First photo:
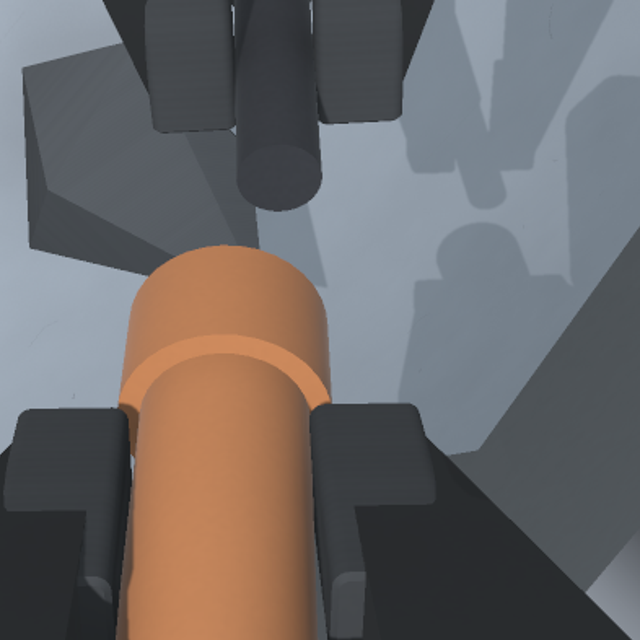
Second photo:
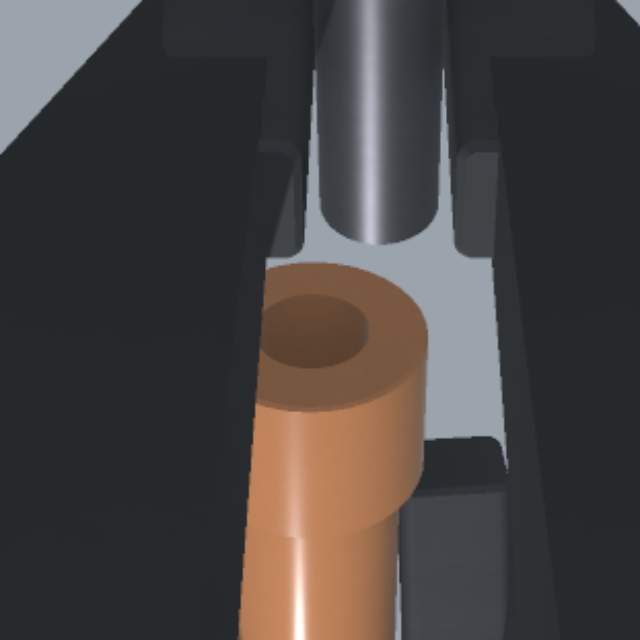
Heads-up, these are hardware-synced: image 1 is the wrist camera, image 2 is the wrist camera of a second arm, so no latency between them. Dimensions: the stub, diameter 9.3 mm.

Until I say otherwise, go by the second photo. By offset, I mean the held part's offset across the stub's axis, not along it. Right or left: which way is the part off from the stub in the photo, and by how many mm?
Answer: Left, 6 mm
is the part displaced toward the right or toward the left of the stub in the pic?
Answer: toward the left
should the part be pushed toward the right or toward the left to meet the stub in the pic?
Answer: toward the right
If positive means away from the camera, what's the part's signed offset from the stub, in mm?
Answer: +3 mm
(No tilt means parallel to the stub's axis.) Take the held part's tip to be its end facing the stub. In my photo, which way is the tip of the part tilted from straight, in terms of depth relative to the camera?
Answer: Away from the camera
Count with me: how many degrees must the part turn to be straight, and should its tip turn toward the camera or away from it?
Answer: 10 degrees, toward the camera.
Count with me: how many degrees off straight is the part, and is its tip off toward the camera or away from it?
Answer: 10 degrees, away from the camera.
